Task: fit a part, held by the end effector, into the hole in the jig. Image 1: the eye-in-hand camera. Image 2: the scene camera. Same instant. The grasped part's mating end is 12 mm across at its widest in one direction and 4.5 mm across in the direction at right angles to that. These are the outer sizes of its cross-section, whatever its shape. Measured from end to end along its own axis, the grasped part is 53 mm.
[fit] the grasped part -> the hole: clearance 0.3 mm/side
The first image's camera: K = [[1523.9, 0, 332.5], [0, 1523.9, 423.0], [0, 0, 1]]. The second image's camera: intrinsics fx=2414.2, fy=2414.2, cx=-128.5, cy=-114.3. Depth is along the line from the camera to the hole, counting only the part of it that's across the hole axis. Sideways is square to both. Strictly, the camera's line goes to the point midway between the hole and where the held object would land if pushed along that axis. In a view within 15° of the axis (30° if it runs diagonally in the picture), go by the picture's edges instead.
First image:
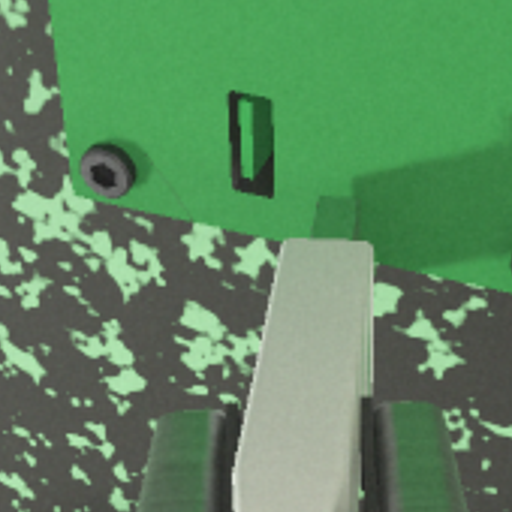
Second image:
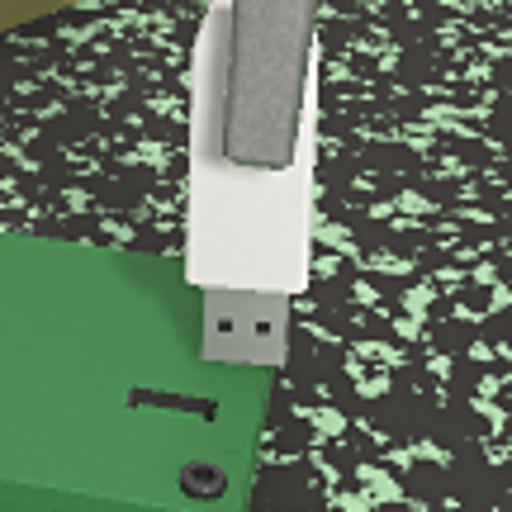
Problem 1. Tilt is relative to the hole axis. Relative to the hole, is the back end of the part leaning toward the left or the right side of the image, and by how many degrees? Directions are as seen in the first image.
Toward the right side, 11 degrees
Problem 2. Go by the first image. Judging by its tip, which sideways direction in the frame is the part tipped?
Left
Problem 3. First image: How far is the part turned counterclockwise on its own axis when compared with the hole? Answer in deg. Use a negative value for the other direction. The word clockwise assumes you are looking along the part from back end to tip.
+2
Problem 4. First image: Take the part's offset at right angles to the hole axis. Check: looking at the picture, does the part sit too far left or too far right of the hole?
Too far right
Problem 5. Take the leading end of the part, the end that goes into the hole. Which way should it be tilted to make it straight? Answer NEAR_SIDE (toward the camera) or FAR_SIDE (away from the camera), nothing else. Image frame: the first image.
NEAR_SIDE
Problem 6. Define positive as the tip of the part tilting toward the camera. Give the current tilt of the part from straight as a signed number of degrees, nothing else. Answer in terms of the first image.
-10
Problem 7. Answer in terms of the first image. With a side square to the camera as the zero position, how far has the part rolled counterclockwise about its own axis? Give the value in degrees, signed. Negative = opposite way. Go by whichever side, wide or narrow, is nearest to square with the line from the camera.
+8
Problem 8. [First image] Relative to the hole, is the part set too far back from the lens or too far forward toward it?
Too far back from the lens, 3 mm.
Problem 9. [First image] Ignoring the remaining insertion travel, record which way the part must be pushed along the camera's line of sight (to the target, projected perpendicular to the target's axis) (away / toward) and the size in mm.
Toward, 3 mm
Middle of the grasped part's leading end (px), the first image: [339, 243]
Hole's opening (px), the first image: [251, 145]
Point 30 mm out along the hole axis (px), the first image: [132, 314]
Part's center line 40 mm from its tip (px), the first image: [299, 493]
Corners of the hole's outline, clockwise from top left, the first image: [227, 89], [272, 98], [274, 199], [231, 190]
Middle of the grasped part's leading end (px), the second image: [243, 359]
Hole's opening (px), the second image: [172, 404]
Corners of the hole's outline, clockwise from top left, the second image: [131, 386], [218, 400], [213, 421], [125, 407]
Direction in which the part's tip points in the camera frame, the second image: [-0.01, 0.99, 0.17]
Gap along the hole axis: 2 mm
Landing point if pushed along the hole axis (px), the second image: [242, 370]
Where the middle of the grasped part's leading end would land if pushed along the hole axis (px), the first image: [345, 233]
